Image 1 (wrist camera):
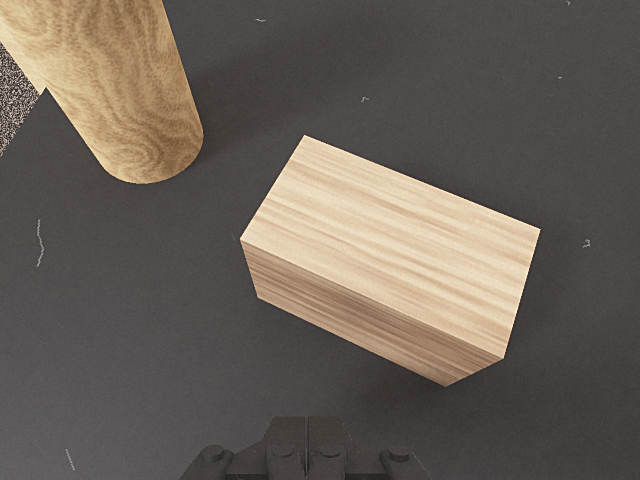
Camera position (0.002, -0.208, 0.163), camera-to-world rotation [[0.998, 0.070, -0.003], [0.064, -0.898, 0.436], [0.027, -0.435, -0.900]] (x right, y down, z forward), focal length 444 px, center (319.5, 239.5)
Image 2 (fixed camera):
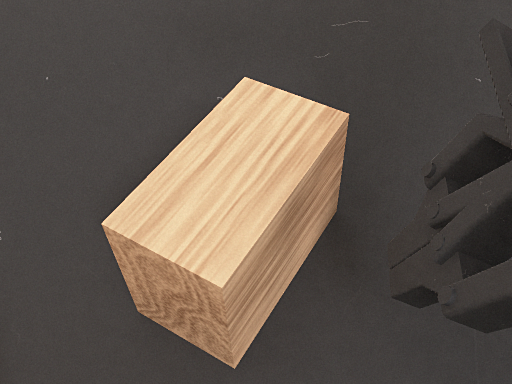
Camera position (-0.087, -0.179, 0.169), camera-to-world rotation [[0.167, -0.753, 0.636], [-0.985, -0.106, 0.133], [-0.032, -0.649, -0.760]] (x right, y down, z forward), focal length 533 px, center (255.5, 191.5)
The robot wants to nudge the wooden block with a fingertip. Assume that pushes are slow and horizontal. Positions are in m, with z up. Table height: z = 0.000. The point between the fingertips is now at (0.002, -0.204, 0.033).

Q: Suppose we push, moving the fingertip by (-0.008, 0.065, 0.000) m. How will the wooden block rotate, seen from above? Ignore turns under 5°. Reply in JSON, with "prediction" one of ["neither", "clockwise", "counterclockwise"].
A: {"prediction": "clockwise"}

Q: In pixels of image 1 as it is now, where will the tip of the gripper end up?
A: (297, 221)

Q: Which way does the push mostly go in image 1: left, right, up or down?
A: up

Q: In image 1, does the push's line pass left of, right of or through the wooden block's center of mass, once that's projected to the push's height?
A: Left of it

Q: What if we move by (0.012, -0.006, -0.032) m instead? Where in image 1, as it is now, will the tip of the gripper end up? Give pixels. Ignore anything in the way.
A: (342, 462)
